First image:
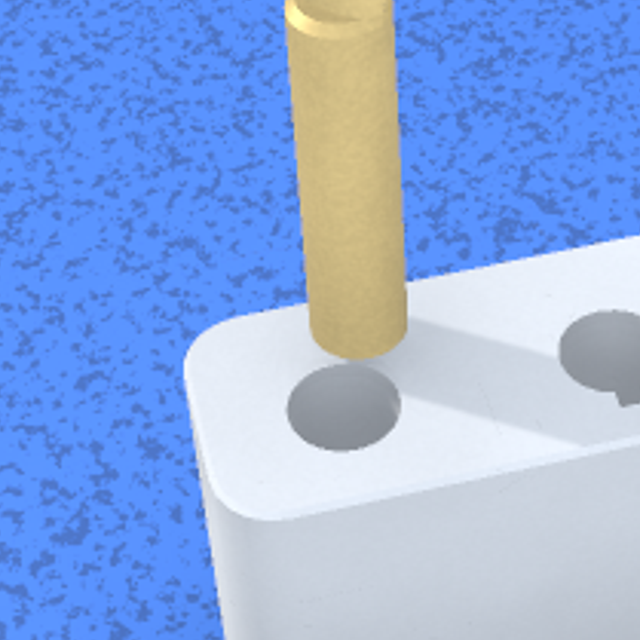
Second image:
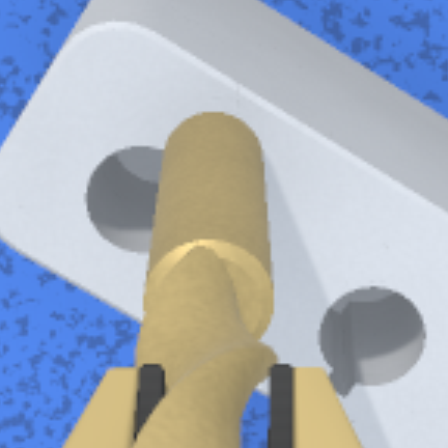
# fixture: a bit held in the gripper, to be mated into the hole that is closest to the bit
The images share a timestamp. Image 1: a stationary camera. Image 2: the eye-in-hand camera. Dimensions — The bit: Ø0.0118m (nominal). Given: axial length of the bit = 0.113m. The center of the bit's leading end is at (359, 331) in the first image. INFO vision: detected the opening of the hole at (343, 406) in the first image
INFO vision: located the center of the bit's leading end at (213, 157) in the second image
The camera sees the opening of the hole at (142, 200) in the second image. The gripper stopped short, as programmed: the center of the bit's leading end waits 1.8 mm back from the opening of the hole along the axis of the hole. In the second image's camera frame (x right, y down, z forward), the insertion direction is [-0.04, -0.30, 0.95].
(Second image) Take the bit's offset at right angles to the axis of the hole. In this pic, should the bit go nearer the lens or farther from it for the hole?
Farther
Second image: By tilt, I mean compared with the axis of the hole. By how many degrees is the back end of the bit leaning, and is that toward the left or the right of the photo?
2°, toward the right.
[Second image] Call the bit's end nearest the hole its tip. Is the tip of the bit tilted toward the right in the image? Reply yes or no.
no
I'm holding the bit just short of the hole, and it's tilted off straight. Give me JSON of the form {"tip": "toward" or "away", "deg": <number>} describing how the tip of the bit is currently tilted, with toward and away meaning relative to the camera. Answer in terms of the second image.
{"tip": "away", "deg": 2}
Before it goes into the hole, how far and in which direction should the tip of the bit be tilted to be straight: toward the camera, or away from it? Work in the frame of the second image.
2° toward the camera
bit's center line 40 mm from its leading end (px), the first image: (342, 73)
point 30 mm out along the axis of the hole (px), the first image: (327, 228)
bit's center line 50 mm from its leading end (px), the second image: (208, 303)
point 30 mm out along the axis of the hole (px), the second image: (116, 290)
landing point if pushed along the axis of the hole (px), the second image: (214, 153)
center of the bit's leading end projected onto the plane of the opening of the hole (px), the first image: (360, 341)
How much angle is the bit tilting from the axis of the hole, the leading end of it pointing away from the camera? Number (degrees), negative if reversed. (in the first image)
-3
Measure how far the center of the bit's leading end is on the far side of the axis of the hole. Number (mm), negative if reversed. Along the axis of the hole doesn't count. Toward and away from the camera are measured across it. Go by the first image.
10.1
